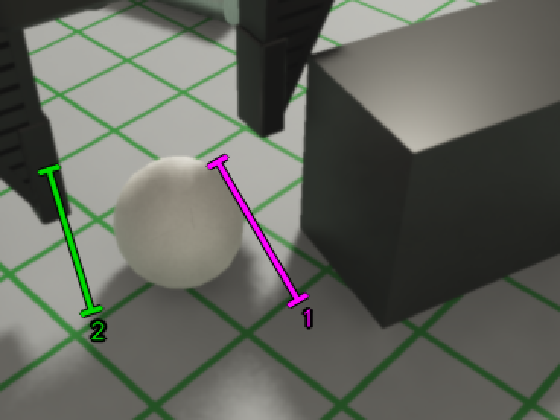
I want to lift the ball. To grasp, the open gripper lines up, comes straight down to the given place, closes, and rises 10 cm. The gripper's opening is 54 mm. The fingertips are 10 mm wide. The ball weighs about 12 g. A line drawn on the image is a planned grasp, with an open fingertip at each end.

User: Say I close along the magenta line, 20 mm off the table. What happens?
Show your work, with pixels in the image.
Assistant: Open fingertips: (217, 161) and (297, 300)
Way in: clear.
The fingers overlap it by 9 mm from their tips.
They only catch its edge, so the first finger pushes it aside.
Answer: A finger catches its edge, and pushes it aside.
